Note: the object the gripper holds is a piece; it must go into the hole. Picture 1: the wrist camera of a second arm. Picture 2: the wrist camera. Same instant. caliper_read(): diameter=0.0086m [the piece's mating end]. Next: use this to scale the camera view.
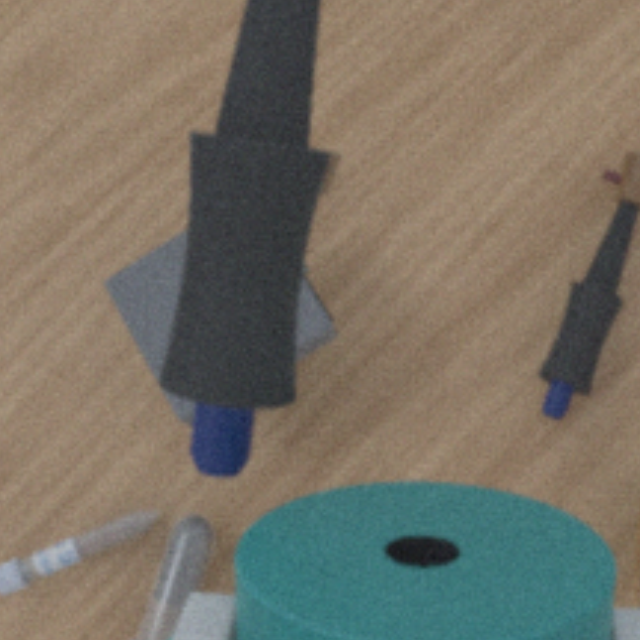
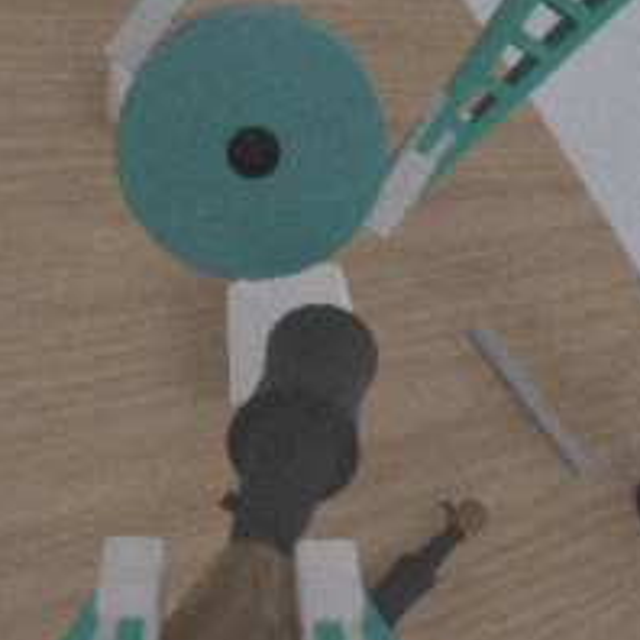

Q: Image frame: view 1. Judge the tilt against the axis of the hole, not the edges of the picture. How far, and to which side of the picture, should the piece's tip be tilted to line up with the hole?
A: 7° to the right
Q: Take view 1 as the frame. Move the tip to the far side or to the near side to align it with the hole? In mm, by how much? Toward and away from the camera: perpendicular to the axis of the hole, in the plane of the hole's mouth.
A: near side, 22.2 mm
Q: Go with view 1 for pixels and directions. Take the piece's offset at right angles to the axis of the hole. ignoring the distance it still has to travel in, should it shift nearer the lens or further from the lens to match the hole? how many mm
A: nearer the lens, 22.2 mm
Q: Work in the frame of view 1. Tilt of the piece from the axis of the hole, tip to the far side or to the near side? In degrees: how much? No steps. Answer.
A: near side, 3 degrees
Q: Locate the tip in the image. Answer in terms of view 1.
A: (218, 470)
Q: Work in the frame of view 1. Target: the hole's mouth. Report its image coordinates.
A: (422, 551)
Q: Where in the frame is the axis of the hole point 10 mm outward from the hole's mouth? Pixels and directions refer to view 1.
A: (424, 475)
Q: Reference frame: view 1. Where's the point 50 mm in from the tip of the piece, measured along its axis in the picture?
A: (266, 111)
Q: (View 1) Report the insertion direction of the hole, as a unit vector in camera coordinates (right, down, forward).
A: [-0.05, 0.98, 0.20]
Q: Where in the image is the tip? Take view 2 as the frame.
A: (329, 330)
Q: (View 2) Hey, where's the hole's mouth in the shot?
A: (253, 152)
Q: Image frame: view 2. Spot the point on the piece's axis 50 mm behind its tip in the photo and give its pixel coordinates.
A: (288, 461)
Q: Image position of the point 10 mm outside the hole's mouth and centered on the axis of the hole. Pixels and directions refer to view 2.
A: (251, 167)
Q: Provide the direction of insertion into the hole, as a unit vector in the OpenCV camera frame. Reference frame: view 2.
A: [-0.01, -0.26, 0.97]
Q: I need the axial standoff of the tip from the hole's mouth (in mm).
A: 1.8 mm
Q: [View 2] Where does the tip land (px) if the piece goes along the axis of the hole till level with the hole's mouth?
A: (329, 327)
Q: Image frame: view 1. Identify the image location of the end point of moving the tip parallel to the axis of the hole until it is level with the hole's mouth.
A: (218, 482)
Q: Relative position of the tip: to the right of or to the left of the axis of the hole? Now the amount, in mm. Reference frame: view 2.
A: right, 13.6 mm
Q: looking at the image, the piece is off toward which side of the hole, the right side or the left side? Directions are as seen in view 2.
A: the right side
